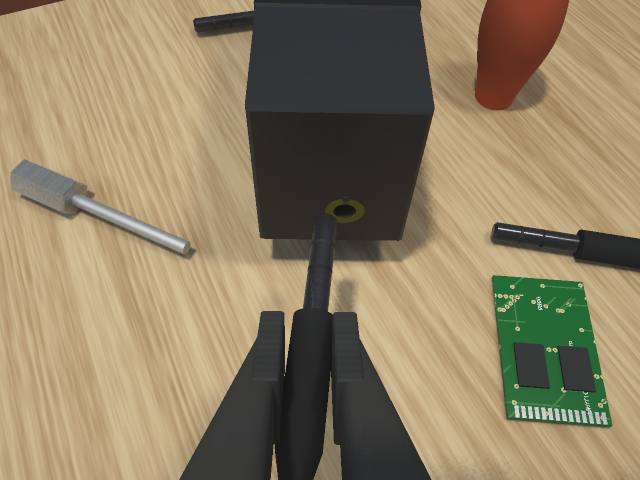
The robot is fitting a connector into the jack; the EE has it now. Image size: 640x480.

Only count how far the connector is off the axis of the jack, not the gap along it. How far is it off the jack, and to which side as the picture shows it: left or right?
5.3 mm to the left

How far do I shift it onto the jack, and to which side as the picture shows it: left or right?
5.3 mm to the right

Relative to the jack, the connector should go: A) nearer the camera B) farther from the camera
B

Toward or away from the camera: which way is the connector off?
Toward the camera

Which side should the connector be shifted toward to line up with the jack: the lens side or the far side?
the far side

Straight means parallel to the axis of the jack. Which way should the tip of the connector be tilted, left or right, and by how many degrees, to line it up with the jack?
Left, 6 degrees

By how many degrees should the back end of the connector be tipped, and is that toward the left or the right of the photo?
6°, toward the right.

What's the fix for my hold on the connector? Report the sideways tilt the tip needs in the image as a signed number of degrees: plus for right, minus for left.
-6°
